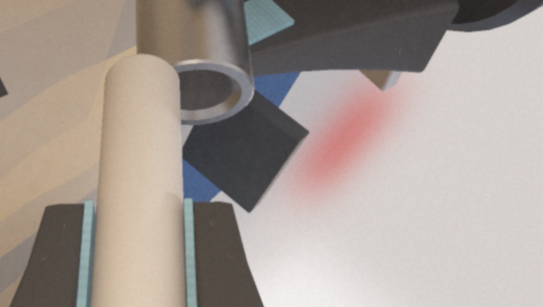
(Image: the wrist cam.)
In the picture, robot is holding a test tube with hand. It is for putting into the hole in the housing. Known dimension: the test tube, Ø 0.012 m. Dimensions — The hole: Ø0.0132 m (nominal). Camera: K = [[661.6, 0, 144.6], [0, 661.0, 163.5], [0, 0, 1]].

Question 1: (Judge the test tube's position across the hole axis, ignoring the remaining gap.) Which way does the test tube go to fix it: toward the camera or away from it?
Away from the camera, 7.8 mm.
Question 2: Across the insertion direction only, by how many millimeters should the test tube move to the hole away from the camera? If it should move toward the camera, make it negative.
+7.8 mm
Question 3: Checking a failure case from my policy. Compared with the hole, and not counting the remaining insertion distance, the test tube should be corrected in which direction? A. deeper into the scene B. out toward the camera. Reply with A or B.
A
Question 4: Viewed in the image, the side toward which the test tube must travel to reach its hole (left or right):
Right
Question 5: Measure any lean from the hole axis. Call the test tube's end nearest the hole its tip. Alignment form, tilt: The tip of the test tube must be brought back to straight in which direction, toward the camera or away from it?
The tip must be brought back 11° toward the camera.
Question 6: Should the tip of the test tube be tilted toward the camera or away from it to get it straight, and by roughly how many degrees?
Toward the camera, 11°
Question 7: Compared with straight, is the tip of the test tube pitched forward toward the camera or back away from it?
The tip is pitched back away from the camera.
